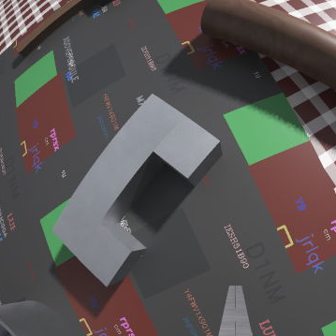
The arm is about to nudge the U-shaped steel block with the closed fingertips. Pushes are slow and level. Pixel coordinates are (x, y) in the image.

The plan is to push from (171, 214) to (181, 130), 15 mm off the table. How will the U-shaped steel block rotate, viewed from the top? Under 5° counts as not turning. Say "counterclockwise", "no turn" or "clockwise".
counterclockwise
